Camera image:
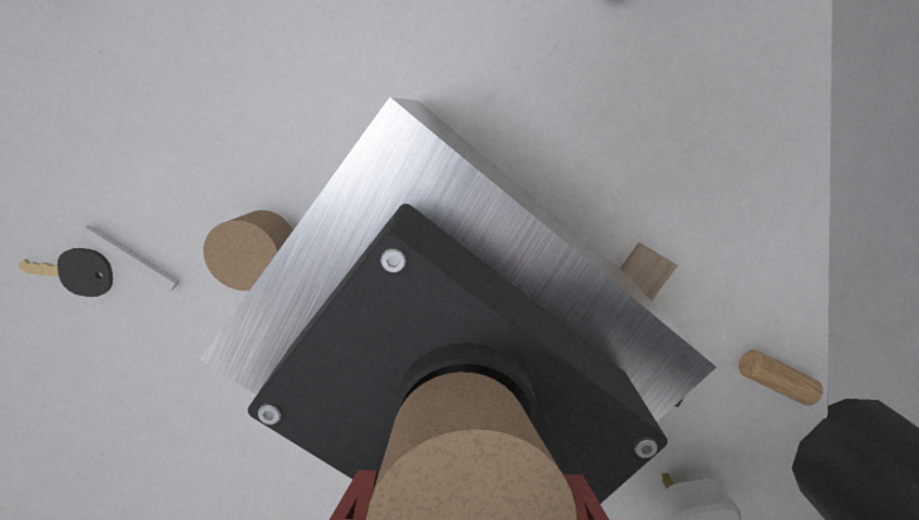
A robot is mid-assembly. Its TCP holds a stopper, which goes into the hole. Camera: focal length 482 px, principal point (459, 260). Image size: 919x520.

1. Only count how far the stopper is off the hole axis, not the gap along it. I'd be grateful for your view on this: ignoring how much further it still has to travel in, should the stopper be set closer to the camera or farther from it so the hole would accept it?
farther

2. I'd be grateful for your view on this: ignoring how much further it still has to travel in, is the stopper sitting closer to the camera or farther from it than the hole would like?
closer

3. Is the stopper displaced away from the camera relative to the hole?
No

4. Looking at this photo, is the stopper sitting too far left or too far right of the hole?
It's sitting too far left.

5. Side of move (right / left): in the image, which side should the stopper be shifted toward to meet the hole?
Right

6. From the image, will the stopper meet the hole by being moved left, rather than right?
No

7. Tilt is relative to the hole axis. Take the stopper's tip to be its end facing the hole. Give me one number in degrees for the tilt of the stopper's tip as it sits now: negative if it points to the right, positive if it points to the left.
+3°

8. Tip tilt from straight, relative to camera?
11° away from the camera.
